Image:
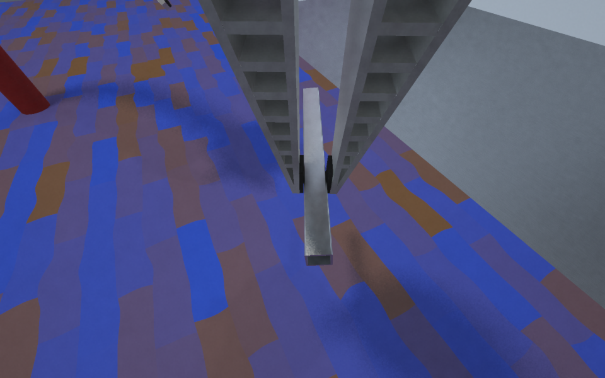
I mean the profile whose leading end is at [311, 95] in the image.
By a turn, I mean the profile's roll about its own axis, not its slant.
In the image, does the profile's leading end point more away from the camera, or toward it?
away
